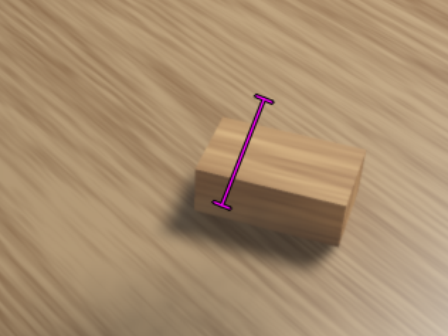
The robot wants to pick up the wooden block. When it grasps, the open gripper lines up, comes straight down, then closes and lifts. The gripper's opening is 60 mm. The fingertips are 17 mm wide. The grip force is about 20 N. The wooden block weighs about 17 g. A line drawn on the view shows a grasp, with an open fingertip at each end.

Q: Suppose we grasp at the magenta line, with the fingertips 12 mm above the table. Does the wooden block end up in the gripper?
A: Yes
